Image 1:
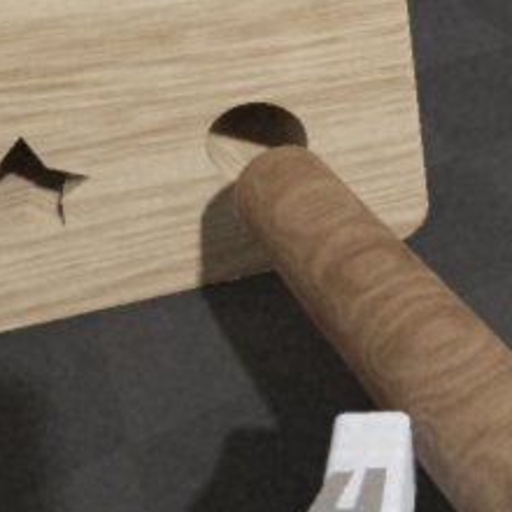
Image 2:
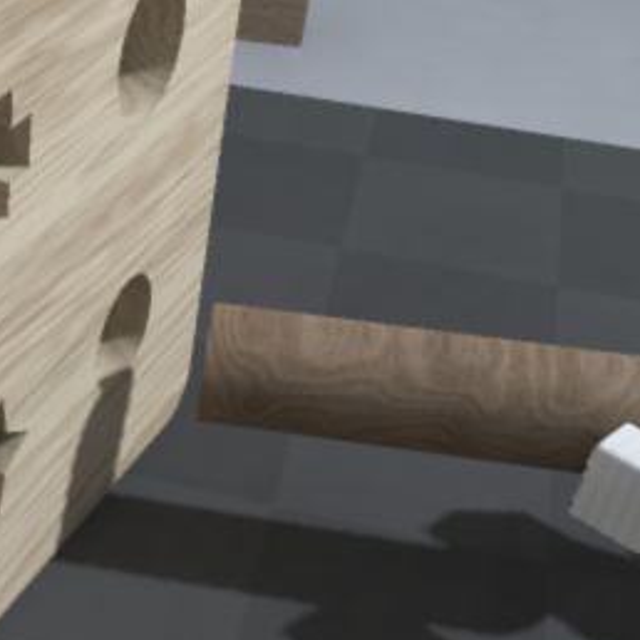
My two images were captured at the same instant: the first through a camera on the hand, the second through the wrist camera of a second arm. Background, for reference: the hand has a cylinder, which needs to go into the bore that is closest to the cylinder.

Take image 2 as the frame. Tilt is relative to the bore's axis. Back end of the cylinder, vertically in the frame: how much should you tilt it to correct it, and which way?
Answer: 11°, down
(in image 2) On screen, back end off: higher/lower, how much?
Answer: Higher, 11°
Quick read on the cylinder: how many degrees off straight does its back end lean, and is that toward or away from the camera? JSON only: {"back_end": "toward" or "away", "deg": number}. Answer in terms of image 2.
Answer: {"back_end": "away", "deg": 14}
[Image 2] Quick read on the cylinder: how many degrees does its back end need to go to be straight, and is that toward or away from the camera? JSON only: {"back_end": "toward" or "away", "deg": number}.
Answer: {"back_end": "toward", "deg": 14}
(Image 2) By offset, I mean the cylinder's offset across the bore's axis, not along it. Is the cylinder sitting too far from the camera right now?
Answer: Yes
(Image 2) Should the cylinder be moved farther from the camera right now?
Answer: No
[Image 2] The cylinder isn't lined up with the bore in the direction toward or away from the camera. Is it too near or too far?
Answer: Too far
